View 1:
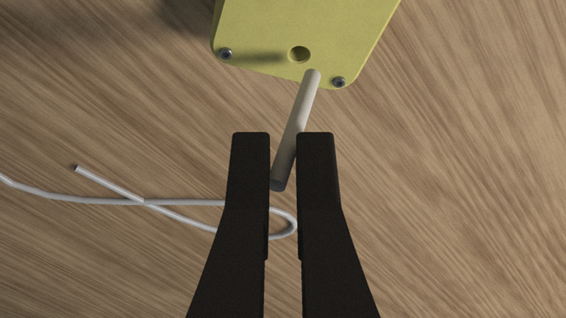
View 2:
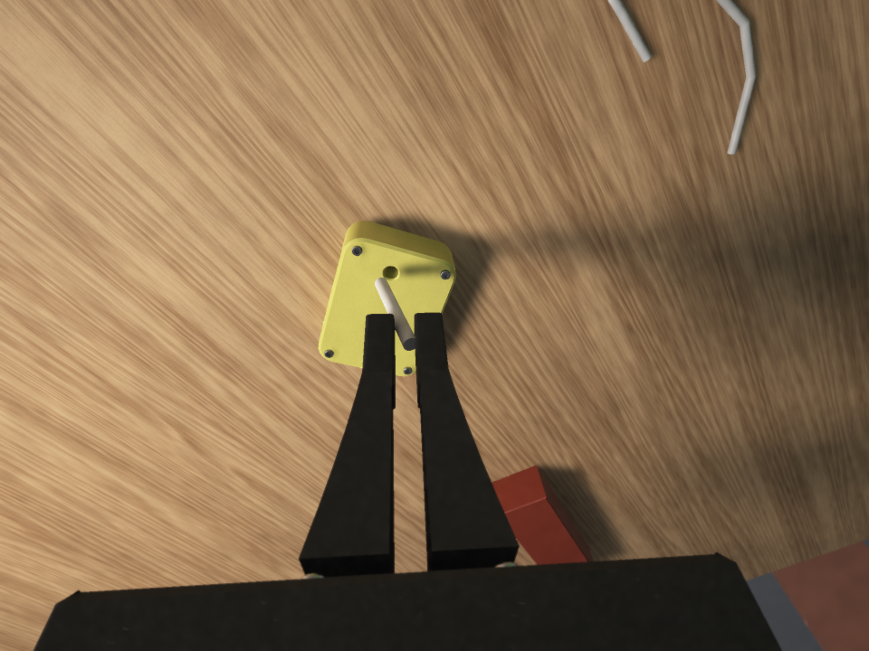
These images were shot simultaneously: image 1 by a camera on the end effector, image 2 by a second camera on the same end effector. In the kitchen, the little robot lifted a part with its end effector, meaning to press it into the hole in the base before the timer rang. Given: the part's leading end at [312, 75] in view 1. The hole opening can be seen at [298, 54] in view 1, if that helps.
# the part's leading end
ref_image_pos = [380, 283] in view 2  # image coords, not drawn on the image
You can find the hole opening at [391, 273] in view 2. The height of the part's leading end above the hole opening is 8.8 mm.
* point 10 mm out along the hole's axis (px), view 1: [299, 76]
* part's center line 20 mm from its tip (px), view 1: [296, 122]
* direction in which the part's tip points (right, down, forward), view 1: [0.25, -0.74, 0.63]
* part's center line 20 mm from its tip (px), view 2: [393, 309]
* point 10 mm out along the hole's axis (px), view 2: [390, 285]
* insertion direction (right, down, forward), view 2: [-0.07, -0.56, 0.83]
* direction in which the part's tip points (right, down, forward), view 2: [-0.31, -0.54, 0.78]
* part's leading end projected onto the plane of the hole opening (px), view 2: [381, 272]
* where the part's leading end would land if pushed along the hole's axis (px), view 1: [311, 56]
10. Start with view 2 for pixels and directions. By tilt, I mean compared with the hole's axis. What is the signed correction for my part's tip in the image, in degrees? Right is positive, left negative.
14°
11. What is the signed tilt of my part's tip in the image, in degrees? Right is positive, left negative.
-14°
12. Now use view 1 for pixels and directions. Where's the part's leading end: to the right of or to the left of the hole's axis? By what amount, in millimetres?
3.9 mm right
